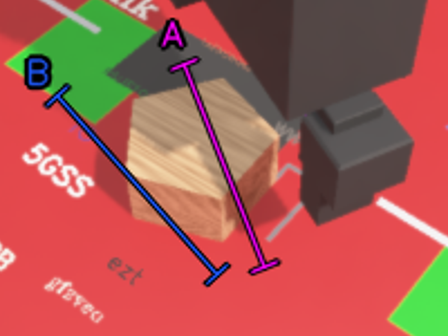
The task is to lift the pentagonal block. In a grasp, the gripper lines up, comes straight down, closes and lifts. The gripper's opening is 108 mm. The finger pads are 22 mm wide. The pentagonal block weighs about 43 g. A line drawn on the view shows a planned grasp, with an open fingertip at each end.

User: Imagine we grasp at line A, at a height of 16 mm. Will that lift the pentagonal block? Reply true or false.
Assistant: true
